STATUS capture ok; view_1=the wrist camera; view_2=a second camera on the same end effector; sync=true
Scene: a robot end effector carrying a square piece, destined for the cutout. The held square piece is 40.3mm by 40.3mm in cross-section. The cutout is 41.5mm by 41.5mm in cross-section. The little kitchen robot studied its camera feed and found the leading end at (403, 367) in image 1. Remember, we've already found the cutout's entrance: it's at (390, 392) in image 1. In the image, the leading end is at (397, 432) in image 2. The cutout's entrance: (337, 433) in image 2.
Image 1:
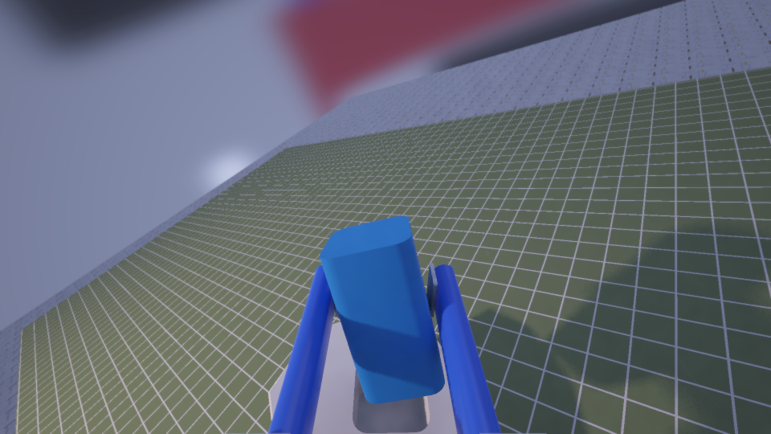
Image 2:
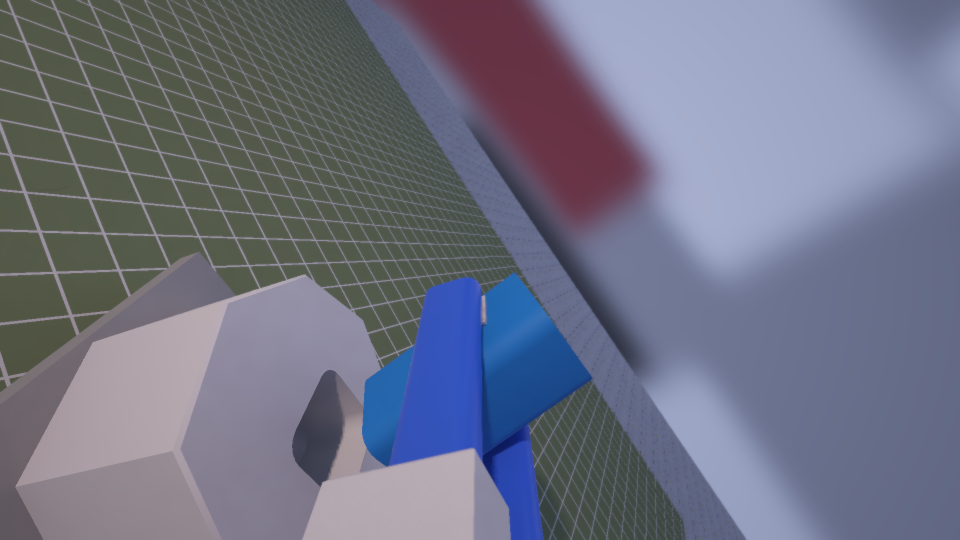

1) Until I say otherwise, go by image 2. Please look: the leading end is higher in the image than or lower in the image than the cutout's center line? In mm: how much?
lower, 4.4 mm

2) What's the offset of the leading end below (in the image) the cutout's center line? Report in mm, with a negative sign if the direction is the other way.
4.4

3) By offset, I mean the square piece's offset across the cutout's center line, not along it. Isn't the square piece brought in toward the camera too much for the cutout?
No

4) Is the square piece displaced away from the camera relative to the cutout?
Yes

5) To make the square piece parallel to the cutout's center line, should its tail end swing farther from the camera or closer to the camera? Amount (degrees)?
0°

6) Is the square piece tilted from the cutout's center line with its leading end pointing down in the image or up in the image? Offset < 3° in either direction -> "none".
down

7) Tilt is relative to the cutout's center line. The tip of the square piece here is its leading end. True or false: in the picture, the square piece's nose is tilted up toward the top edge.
False
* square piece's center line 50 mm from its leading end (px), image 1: (380, 284)
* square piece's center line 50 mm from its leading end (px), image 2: (497, 361)
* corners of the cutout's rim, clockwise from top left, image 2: (328, 361), (374, 420), (347, 513), (284, 452)
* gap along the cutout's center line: 23.8 mm
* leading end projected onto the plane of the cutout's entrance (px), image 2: (346, 443)
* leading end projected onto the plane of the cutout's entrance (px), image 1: (402, 391)

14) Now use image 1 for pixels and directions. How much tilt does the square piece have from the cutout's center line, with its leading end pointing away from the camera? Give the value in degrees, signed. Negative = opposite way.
-16

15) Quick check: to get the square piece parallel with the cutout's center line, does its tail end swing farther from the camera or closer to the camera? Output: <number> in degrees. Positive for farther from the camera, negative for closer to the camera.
-16

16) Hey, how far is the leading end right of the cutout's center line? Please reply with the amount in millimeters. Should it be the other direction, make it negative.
6.8
